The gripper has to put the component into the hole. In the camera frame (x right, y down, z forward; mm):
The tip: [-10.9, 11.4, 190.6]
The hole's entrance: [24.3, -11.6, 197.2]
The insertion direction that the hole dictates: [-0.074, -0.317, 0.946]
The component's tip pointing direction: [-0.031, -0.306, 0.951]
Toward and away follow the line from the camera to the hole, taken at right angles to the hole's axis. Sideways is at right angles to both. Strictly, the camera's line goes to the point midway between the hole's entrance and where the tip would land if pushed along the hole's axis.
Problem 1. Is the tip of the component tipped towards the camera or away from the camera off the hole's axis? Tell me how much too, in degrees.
Away, 1°
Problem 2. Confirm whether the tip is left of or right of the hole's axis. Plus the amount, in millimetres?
Left, 40.4 mm
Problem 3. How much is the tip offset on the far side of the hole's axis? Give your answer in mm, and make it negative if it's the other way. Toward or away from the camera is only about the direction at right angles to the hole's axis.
7.4
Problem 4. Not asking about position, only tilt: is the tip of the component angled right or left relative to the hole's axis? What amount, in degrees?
Right, 2°
